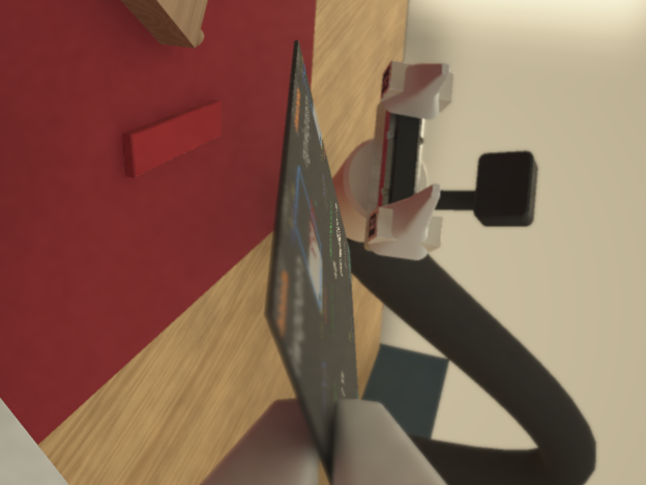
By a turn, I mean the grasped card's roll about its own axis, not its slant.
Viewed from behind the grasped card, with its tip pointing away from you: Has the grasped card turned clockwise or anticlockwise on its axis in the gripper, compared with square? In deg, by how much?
Anticlockwise, 14 degrees
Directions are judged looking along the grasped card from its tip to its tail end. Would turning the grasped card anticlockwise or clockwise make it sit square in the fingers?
Anticlockwise
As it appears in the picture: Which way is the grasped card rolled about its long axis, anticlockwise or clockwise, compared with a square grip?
Anticlockwise
